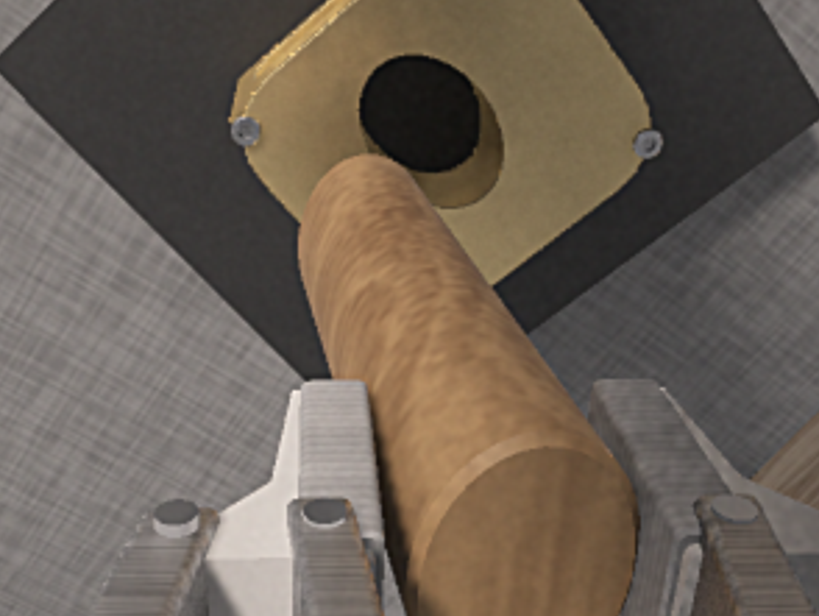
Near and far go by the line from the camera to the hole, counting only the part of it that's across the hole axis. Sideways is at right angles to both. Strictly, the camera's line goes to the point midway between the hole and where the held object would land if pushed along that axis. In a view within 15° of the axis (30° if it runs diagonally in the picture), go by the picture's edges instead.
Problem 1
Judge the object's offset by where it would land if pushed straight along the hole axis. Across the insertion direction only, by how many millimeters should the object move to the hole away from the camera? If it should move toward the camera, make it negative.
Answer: -8.7 mm
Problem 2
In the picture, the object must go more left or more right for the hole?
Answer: More right
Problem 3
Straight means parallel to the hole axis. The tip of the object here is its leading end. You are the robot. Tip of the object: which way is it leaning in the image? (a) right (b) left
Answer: b
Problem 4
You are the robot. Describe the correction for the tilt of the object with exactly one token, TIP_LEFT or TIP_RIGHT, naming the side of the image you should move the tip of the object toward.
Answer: TIP_RIGHT
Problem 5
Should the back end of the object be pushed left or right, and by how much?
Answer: Left, 5°
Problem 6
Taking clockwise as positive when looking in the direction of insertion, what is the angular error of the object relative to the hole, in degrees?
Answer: 41°
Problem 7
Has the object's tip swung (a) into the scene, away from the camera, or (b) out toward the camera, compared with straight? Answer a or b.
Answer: b
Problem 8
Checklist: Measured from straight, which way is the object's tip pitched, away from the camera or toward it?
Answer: The tip is pitched 3° toward the camera.
